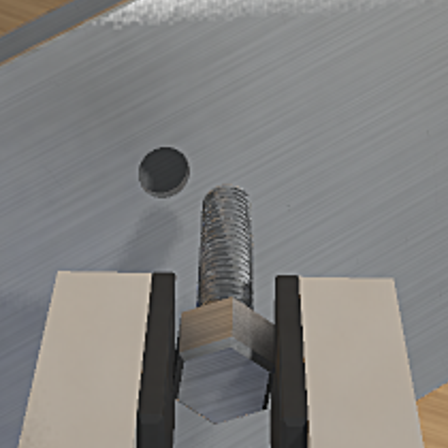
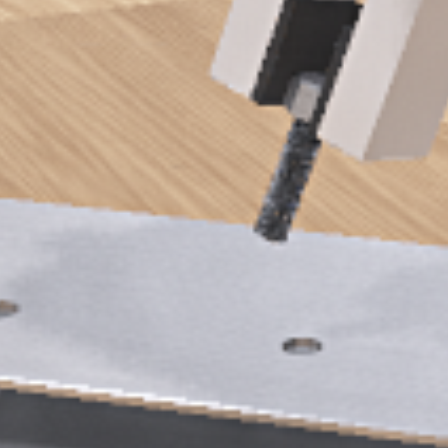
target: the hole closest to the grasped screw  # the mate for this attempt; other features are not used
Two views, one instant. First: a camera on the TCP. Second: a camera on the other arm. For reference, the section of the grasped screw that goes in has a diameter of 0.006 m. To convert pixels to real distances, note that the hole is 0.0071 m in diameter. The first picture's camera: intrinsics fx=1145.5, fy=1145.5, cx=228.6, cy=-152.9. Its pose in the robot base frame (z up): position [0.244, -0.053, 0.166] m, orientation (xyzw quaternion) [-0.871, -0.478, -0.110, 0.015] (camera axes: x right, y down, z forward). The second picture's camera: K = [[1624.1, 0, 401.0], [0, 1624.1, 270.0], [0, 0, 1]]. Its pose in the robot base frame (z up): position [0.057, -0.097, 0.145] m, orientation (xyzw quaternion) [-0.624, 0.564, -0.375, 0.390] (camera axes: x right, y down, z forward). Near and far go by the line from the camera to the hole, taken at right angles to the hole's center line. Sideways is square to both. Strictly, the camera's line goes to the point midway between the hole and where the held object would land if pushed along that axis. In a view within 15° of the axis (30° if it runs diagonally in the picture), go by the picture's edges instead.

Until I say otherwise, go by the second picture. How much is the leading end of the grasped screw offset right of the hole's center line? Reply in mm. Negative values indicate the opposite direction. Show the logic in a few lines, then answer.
Tip at (269, 235), hole at (302, 346)
Gap along the axis ≈ 20.5 mm
Pushed straight in, it lands at (269, 345)
Its miss has a component of 32.2 px left
Scale that way ≈ 5.85 px/mm
Offset = 32.2 / 5.85 = 5.5 mm
Answer: -5.5
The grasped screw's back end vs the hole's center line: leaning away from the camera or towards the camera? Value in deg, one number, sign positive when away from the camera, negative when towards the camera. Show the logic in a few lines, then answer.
If it were straight, the grasped screw would be seen about 67° from end-on
It's seen about 71° from end-on
Its back end leans 71 - 67 = 4° away from the camera, so its tip points towards the camera
Answer: 4
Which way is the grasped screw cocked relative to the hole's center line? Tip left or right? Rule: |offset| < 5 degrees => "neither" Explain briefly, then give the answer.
Tip at (269, 235)
10 mm back along its center line: (289, 181)
If it were straight, that would be at (269, 179)
The difference has a component of 19.9 px right
At about 6.12 px/mm, that's 19.9 / 6.12 = 3.3 mm
Its back end leans asin(3.3 / 10) = 19° that way, so its tip points left
Answer: left
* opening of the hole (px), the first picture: (164, 172)
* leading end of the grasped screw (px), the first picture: (227, 204)
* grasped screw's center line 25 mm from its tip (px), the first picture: (223, 364)
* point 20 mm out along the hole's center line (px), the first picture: (189, 232)
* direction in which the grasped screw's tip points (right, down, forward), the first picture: [0.01, -0.33, 0.94]
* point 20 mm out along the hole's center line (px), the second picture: (302, 239)
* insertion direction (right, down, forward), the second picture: [-0.03, 0.91, 0.41]
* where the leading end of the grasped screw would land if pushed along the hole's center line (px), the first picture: (196, 146)
